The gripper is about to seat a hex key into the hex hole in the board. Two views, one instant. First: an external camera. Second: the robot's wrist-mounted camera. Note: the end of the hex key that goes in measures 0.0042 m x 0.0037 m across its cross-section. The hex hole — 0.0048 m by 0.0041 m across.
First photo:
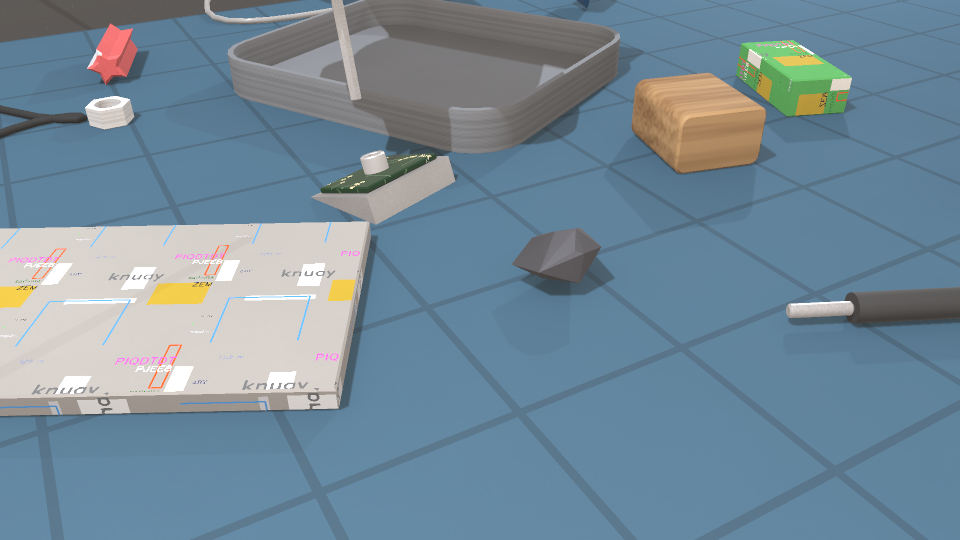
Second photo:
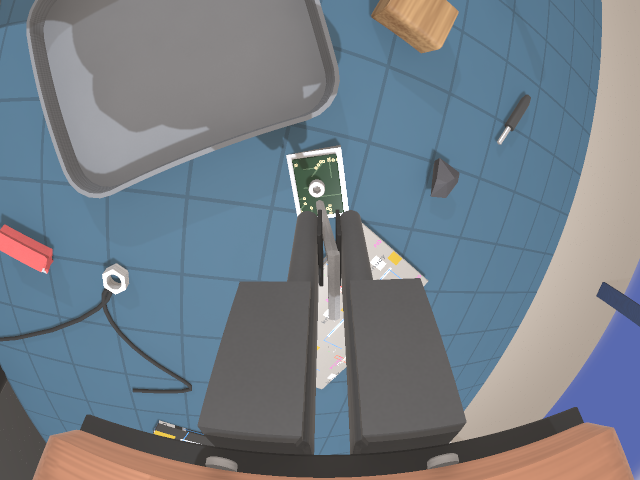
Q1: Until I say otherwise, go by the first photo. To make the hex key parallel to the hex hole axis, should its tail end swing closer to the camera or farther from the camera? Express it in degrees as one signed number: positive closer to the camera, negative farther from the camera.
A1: -3
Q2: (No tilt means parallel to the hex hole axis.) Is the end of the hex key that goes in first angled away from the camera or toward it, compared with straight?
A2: away
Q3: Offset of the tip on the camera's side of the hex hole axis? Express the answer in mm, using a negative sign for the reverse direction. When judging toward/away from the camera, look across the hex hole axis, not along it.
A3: 2.5
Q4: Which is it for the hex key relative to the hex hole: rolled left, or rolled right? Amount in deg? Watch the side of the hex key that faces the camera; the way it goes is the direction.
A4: Can't tell exactly from this view: somewhere between 30 degrees left and 2 degrees right. A closer look or another angle would help.
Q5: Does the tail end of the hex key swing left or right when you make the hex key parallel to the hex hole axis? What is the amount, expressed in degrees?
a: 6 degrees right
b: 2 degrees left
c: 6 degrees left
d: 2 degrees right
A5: c
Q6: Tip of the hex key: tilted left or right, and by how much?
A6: Left by 6°
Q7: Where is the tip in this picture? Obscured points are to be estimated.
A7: [356, 99]
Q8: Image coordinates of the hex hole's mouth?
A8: [371, 154]
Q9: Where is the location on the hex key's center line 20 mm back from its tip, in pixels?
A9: [344, 41]
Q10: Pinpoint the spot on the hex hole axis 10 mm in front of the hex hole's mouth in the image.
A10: [363, 127]
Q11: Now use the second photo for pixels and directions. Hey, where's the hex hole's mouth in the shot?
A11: [316, 189]
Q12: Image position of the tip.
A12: [319, 203]
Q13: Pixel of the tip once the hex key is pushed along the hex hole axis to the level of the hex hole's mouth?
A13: [320, 191]
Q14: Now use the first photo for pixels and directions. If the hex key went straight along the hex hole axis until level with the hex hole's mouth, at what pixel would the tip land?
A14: [373, 155]
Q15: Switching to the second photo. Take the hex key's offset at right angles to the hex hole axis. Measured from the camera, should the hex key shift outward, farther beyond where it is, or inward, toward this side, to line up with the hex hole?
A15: Inward
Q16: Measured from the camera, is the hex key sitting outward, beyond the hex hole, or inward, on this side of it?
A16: Outward
